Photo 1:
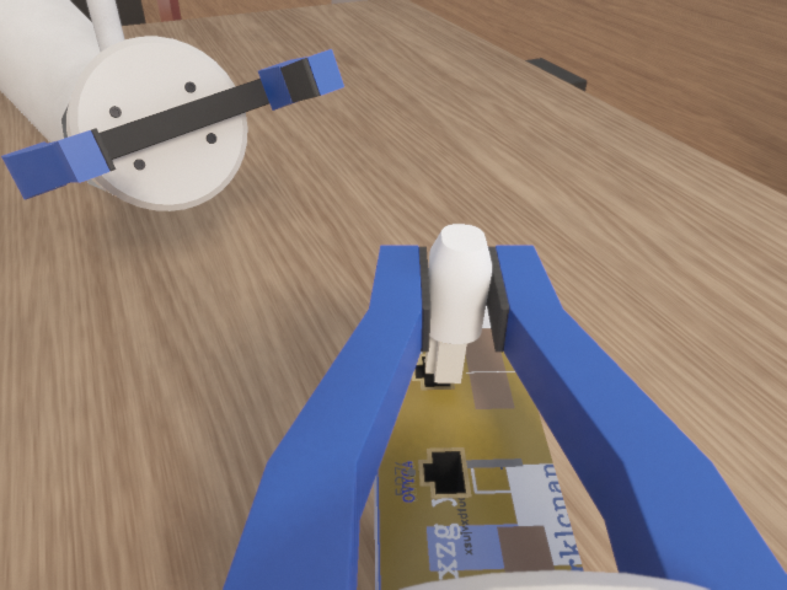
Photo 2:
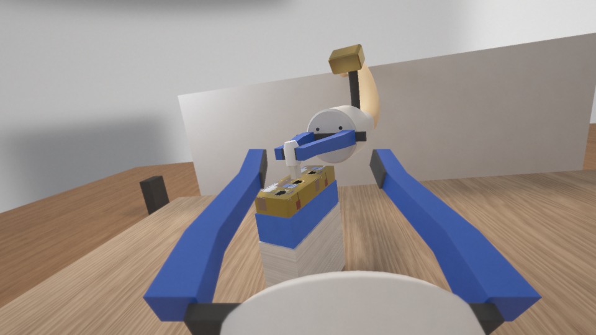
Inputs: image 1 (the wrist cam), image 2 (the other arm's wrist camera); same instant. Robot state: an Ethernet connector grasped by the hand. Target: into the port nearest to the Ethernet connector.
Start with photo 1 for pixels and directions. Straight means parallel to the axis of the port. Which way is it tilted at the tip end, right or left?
left

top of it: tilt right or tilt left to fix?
left

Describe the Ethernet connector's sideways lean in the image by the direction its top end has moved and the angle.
Right, 3°

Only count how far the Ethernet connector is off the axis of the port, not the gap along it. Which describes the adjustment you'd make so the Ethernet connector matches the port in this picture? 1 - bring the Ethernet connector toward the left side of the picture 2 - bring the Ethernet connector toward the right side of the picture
1

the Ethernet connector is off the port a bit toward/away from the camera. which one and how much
toward, 3 mm

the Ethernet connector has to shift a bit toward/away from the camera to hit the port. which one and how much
away, 3 mm
